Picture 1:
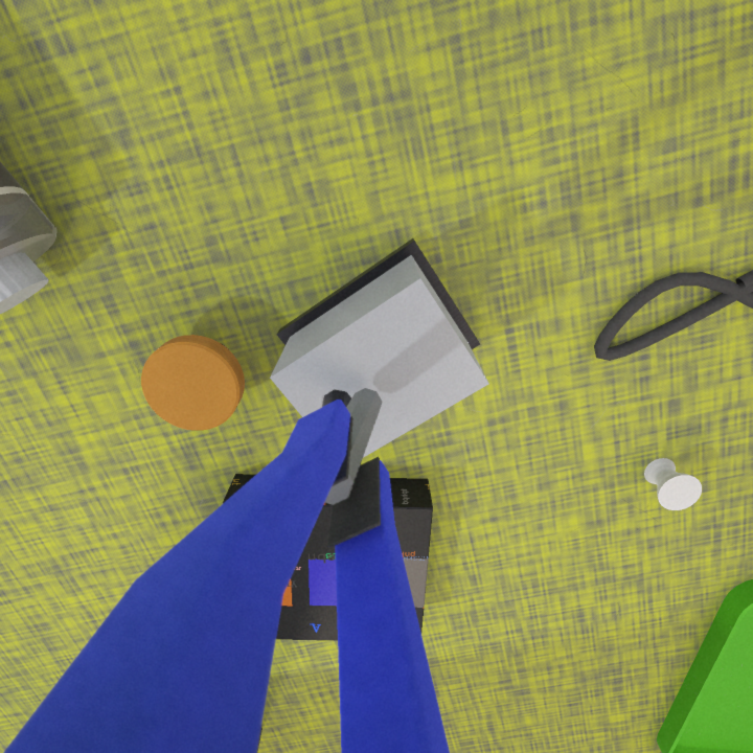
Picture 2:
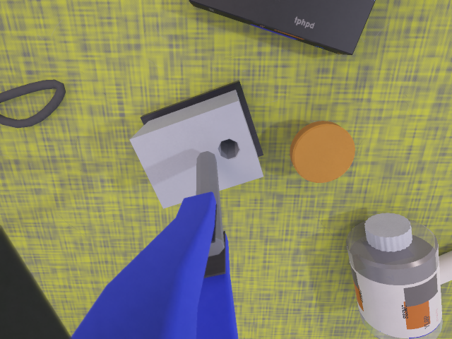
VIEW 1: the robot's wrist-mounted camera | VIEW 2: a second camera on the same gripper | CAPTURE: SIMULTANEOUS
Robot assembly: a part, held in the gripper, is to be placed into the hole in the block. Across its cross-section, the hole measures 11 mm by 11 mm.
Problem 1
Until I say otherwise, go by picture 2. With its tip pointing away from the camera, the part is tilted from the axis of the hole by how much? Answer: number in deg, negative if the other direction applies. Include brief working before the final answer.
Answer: Tip at (206, 159)
50 mm back along its center line: (209, 225)
If it were straight, that would be at (199, 204)
The difference has a component of 21.0 px further from the camera
At about 2.27 px/mm, that's 21.0 / 2.27 = 9.3 mm
Its rear end leans asin(9.3 / 50) = 11° that way, so its tip points nearer to the camera
=> -11
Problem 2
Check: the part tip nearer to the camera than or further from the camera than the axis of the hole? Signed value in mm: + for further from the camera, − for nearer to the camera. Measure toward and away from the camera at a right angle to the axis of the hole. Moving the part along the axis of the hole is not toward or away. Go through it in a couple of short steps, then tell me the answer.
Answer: Picture 2: tip at (206, 159), hole at (228, 149)
Picture 1: tip at (367, 402), hole at (337, 404)
Let g be the gap along the axis, d the offset away from picture 2's camera, and s the offset to the right in picture 2
s ≈ -11.5 mm
In picture 2 it looks 4.8 mm out along the axis: 0.31 g + 0.94 d + 0.1 s = 4.8
In picture 1 it looks -2.2 mm out along the axis: 0.45 g - 0.84 d + 0.3 s = -2.2
Solving: g = 9.0 mm, d = 3.4 mm
=> +3.4
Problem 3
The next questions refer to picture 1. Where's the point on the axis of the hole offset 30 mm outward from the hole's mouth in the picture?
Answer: (330, 449)
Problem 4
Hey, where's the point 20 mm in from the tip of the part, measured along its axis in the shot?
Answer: (358, 421)
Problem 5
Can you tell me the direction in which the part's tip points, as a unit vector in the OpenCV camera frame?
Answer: [0.12, -0.22, 0.97]
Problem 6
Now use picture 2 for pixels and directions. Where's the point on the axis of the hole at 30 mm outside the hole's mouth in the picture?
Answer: (229, 169)
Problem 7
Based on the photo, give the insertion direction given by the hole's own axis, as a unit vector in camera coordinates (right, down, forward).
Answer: [0.00, -0.38, 0.93]
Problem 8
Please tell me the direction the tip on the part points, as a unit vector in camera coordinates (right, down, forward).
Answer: [-0.07, -0.55, 0.83]
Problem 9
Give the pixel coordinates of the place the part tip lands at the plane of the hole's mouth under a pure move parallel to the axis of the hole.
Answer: (207, 153)
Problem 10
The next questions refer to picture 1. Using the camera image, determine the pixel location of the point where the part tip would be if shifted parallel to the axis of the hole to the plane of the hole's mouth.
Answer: (367, 391)
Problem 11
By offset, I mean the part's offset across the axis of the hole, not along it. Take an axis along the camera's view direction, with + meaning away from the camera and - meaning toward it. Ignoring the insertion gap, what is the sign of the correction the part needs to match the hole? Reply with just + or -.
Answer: +
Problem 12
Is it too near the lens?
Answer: Yes
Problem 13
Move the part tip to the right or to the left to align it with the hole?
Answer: Left
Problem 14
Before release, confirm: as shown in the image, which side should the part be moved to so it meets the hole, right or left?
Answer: Left
